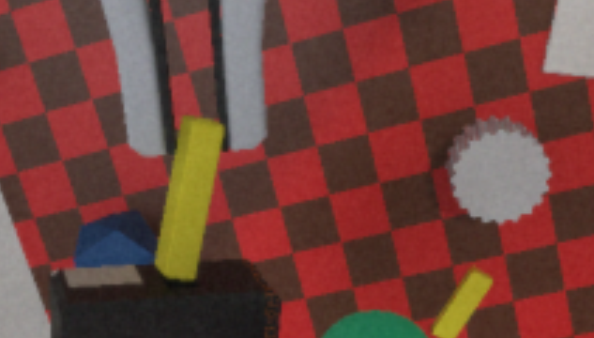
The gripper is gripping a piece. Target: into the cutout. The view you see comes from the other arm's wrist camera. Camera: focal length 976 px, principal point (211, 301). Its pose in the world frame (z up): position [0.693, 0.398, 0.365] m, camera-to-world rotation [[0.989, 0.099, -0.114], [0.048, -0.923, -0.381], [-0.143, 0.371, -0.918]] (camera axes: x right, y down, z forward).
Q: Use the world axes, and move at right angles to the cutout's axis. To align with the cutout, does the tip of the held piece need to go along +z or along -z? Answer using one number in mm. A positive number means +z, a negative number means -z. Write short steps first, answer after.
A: Move right ≈ 0.9 mm, along [0.99, 0.01, -0.16]
Move farther from the camera ≈ 0.8 mm, along [-0.16, 0.04, -0.99]
z: 0.9 × -0.16 + 0.8 × -0.99 = -0.9 mm
Answer: -0.9
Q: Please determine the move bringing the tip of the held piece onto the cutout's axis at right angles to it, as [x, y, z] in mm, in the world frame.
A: [0.7, 0.0, -0.9]
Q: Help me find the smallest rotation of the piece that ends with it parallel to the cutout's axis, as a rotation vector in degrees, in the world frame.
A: [12, 0, 7]
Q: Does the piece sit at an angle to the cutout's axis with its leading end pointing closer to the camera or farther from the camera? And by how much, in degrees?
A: 10 deg closer
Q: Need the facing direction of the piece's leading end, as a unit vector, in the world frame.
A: [-0.12, -0.98, 0.17]
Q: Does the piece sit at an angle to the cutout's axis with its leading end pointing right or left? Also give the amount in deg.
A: 9 deg left
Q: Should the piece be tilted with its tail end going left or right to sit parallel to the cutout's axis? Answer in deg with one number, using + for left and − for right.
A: 9
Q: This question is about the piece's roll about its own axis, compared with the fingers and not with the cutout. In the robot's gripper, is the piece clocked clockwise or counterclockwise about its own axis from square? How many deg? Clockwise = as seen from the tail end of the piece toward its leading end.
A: Unclear from this view: probably between 12 deg counterclockwise and 40 deg counterclockwise. I'd look again from closer, or from another side.
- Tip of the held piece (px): (173, 274)
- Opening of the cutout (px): (178, 278)
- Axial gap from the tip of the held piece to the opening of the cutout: 1.1 mm
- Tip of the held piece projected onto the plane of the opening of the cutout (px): (173, 279)
